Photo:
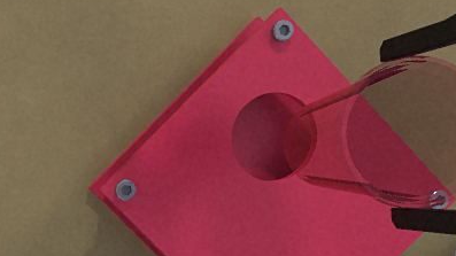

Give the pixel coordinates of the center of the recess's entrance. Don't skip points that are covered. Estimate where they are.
(274, 137)
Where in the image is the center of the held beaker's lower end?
(327, 143)
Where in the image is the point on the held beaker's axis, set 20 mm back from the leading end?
(382, 136)
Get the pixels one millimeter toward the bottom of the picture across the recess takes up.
3.0
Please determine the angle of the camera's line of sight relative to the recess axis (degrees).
33
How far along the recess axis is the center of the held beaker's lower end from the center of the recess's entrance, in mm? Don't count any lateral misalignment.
30.2 mm
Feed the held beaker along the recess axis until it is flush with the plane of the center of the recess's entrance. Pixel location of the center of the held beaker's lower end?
(262, 145)
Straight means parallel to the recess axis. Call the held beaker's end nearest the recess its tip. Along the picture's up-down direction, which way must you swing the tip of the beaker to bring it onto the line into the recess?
Upward
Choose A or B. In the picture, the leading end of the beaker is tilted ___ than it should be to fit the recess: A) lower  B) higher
A
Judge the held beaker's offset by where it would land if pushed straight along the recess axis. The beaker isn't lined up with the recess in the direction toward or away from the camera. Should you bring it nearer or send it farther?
Farther
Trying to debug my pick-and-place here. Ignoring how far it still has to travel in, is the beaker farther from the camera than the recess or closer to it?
Closer
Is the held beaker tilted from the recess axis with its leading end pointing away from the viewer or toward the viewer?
away
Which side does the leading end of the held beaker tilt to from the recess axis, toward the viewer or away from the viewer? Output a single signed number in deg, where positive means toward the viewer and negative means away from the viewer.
-2
